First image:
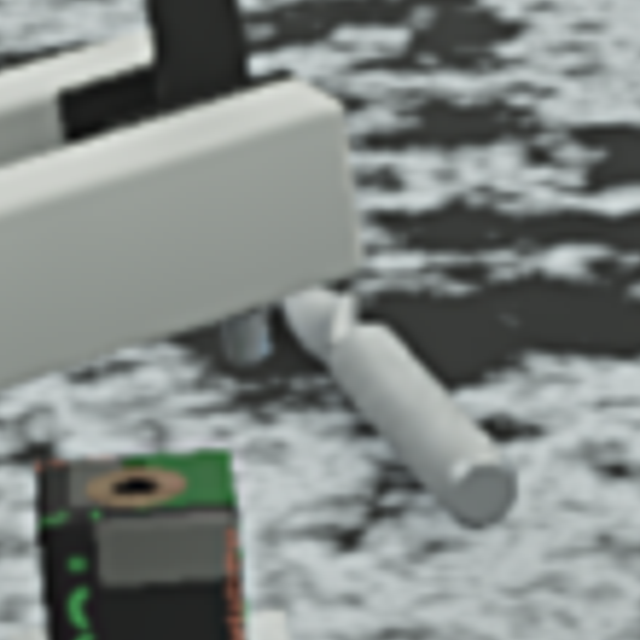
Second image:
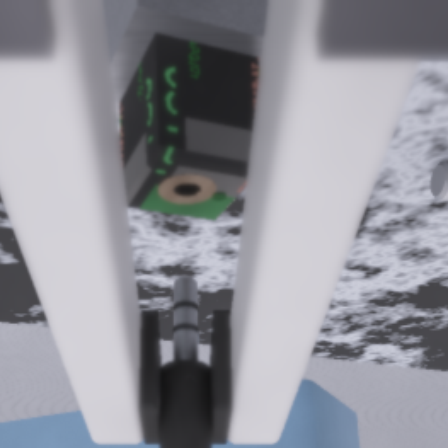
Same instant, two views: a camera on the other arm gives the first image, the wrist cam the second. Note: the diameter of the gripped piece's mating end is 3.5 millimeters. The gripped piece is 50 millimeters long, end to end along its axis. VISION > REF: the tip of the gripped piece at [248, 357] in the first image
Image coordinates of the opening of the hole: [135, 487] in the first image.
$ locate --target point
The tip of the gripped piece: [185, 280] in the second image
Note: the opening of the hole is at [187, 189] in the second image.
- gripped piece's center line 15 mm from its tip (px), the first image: [219, 178]
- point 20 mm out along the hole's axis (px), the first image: [116, 242]
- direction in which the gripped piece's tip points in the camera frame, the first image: [0.15, 0.83, 0.54]
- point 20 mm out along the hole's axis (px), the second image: [192, 330]
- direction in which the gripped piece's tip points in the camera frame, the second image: [0.00, -0.94, 0.34]
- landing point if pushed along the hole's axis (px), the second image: [183, 223]
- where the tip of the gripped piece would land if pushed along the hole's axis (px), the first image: [255, 463]
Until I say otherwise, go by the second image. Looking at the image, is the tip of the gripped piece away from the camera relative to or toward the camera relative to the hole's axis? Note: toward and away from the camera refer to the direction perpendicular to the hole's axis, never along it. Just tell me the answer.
away
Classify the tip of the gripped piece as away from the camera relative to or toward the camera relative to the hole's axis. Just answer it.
away
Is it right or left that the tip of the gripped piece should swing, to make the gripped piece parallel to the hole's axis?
left
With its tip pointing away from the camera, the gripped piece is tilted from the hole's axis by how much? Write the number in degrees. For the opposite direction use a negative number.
+7
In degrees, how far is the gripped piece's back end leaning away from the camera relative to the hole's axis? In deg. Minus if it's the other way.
-7
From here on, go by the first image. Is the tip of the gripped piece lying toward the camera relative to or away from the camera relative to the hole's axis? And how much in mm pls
3.4 mm away
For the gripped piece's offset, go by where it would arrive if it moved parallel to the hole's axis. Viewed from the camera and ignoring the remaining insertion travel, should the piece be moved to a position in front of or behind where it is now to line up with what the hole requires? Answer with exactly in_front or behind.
in_front
